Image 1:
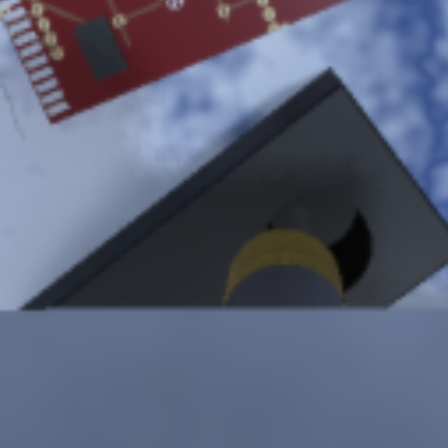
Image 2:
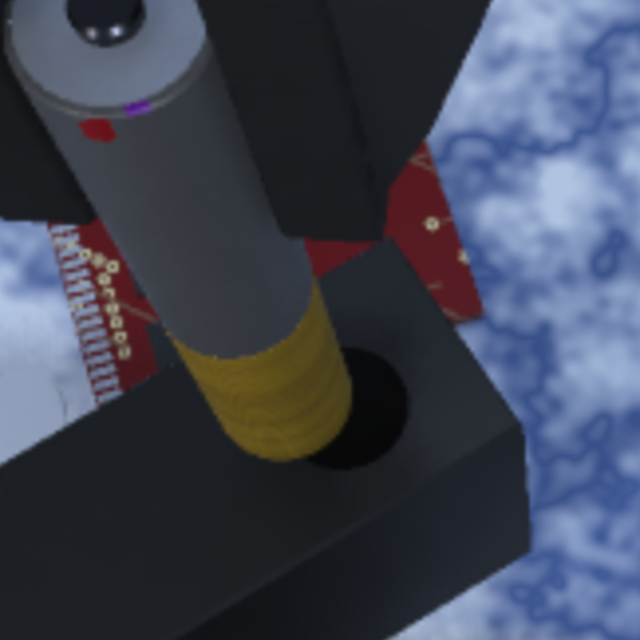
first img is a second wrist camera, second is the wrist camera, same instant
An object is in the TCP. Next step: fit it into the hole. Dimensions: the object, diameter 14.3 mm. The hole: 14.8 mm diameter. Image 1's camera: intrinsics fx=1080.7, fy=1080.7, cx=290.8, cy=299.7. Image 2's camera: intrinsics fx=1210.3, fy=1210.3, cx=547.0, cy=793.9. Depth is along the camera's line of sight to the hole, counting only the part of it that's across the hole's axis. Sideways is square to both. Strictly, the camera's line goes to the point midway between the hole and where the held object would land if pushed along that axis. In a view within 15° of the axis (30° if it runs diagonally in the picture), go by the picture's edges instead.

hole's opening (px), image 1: (317, 246)
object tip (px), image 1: (284, 282)
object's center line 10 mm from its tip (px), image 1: (284, 302)
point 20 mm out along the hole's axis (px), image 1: (322, 282)
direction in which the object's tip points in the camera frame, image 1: [-0.01, -0.26, 0.97]
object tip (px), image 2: (284, 398)
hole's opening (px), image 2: (343, 407)
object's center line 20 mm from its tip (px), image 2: (234, 287)
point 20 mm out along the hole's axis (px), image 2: (305, 306)
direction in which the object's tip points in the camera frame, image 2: [0.01, 0.17, 0.99]
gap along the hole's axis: 7 mm
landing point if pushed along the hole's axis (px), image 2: (299, 430)
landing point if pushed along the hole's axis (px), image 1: (284, 269)
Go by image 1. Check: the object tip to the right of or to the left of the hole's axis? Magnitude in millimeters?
4 mm left
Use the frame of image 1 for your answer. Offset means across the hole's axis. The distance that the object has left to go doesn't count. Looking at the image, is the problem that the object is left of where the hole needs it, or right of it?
It's left of it.
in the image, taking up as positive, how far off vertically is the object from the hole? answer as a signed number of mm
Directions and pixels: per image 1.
-3 mm
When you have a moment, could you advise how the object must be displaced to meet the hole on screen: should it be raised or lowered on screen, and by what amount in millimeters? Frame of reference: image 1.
Raised, 3 mm
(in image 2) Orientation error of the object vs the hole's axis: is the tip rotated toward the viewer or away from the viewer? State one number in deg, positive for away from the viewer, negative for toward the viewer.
0.0
